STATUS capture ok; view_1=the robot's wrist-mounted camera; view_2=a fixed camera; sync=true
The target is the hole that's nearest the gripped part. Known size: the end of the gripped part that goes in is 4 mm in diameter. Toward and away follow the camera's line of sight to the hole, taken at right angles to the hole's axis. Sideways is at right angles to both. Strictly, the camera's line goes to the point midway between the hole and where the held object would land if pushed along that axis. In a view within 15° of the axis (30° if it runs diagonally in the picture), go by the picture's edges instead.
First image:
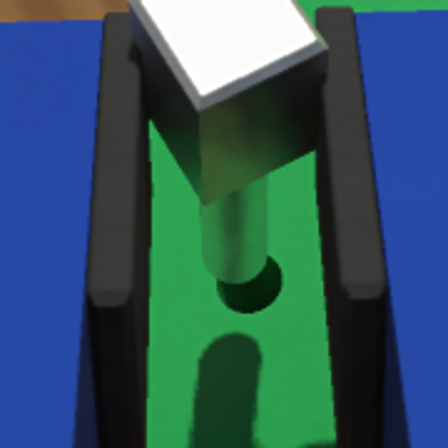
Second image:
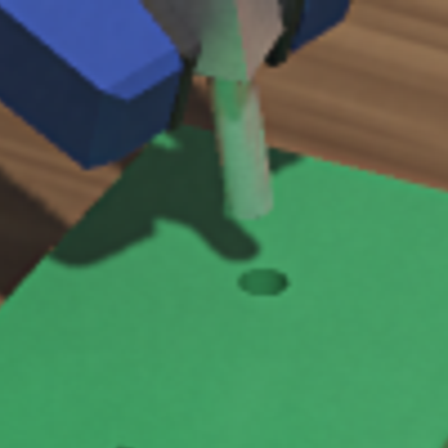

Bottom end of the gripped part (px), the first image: (234, 255)
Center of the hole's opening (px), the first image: (249, 282)
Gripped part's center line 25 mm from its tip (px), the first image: (228, 42)
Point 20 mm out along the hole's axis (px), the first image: (177, 141)
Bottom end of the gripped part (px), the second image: (251, 206)
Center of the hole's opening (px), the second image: (263, 282)
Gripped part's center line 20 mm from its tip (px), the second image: (220, 12)
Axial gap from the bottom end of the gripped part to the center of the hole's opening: 0.0071 m
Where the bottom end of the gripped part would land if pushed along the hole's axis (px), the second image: (249, 277)
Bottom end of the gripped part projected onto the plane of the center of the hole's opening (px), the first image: (257, 300)
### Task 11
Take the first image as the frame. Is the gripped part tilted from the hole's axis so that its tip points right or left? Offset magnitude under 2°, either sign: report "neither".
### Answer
Left
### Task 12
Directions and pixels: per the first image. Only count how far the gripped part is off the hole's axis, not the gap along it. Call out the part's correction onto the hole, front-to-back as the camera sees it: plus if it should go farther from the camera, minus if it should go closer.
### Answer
+1.4 mm
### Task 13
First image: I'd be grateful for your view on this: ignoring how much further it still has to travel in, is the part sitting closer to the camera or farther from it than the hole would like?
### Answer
closer
